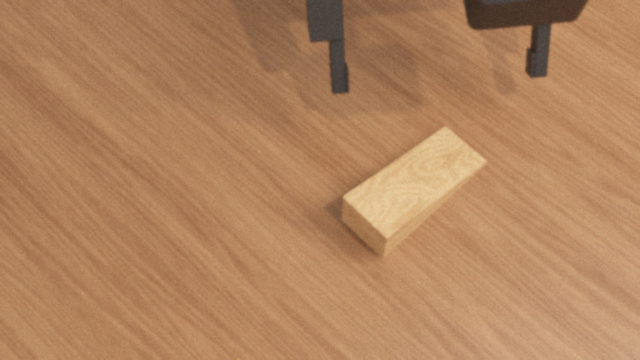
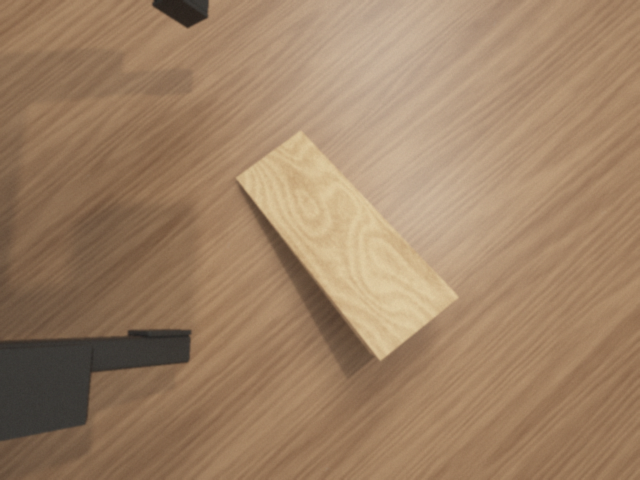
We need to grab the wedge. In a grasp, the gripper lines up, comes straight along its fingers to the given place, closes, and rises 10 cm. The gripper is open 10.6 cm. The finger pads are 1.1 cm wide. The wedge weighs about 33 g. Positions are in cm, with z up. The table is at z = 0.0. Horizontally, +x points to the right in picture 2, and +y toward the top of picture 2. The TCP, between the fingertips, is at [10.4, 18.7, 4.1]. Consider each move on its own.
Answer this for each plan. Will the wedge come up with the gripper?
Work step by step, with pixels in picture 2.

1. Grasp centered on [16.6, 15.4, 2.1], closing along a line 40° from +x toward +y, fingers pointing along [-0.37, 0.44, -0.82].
Open fingertips: [256, 367] and [475, 182]
Their height above the table: 2.1 cm
Way in: clear.
The fingers overlap it by 1.3 cm from their tips.
Width at the pads: 3.4 cm
Once gripped, the pads press on it head-on.
Weight: about 33 g
Center of mass: [354, 259]
The pads can hold that.
Answer: Yes

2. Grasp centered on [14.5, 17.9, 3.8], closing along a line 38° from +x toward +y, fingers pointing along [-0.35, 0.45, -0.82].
Open fingertips: [184, 292] and [431, 104]
Their height above the table: 3.8 cm
Way in: clear.
Between the pads: nothing. They close 2.3 cm to the side of it.
Answer: No

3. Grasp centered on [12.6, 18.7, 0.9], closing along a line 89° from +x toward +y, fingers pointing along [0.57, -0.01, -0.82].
Open fingertips: [261, 326] and [269, 70]
Their height above the table: 0.9 cm
Way in: clear.
The fingers overlap it by 0.1 cm from their tips.
They meet a corner or a slope.
That's too steep for friction to hold.
Answer: No

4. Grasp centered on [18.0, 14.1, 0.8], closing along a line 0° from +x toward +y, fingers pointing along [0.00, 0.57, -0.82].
Open fingertips: [266, 308] and [538, 309]
Their height above the table: 0.8 cm
Way in: clear.
The fingers overlap it by 2.9 cm from their tips.
They meet a corner or a slope.
That's too steep for friction to hold.
Answer: No

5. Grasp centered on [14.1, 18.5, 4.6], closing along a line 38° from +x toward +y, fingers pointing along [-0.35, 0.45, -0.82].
Open fingertips: [164, 270] and [424, 75]
Their height above the table: 4.6 cm
Way in: clear.
Between the pads: nothing. They close 3.6 cm to the side of it.
Answer: No
